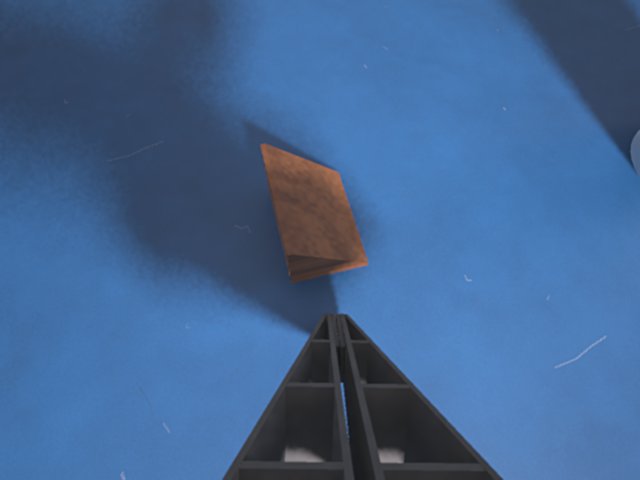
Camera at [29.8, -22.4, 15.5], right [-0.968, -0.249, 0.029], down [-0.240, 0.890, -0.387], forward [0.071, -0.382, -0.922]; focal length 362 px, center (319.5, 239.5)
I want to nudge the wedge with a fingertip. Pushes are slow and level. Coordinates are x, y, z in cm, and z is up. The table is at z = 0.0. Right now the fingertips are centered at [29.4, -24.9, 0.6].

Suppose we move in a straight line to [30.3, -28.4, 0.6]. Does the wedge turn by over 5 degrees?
Yes

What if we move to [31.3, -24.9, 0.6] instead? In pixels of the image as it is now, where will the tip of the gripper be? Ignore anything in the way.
[289, 317]

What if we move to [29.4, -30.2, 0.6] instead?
[361, 217]
